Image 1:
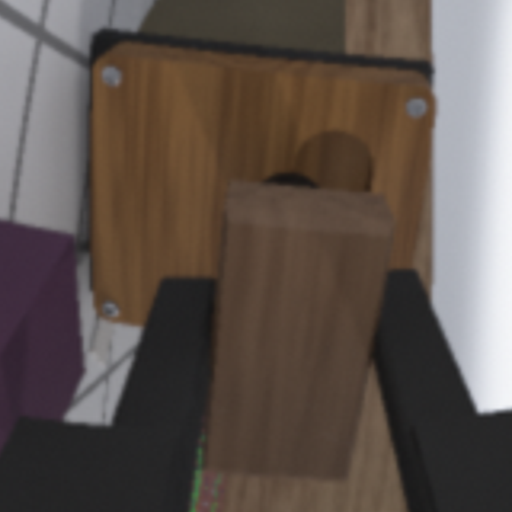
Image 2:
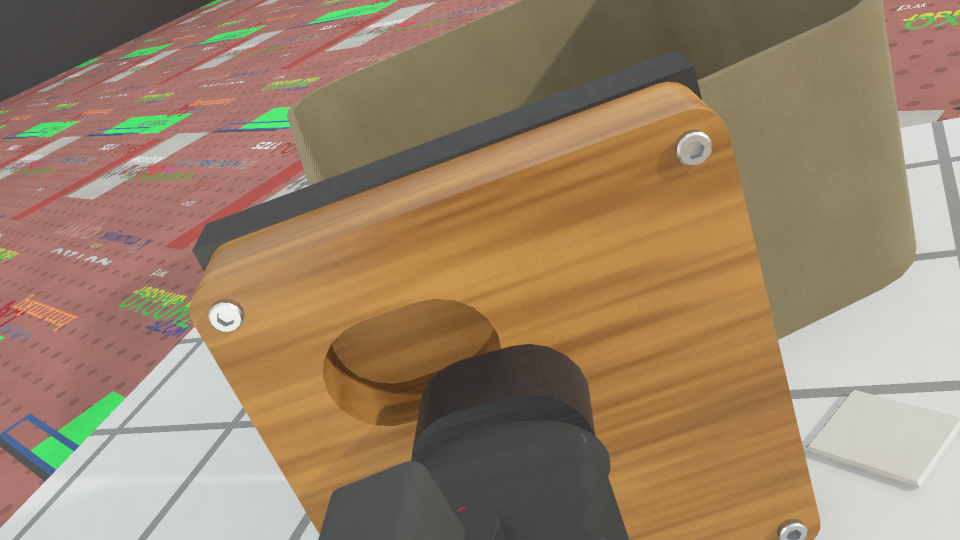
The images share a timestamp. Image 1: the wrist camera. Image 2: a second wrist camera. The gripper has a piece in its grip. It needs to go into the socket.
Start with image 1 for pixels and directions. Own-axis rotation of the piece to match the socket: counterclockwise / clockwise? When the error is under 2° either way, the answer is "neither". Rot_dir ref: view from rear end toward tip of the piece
neither
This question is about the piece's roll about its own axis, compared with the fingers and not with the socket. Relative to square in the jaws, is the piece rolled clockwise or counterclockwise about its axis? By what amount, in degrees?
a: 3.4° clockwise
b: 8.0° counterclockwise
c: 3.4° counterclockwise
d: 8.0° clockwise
d
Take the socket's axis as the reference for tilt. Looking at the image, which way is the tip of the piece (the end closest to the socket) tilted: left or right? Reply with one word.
left
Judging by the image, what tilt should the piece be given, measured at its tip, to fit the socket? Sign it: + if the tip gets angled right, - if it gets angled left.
3.9°
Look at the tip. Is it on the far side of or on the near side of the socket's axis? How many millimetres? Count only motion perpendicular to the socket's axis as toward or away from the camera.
Far side, 11.2 mm
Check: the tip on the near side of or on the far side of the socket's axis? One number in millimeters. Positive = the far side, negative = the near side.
11.2
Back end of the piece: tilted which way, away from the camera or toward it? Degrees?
Toward the camera, 5.1°
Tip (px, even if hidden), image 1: (286, 218)
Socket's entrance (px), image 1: (332, 181)
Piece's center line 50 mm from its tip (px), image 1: (289, 309)
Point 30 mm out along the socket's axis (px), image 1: (331, 234)
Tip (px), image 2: (504, 399)
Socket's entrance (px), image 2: (412, 364)
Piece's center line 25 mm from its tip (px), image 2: (502, 502)
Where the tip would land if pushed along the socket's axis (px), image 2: (503, 394)
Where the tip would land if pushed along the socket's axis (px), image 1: (286, 215)
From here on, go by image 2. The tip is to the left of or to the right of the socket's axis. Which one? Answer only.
Right
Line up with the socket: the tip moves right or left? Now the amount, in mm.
Left, 14.1 mm
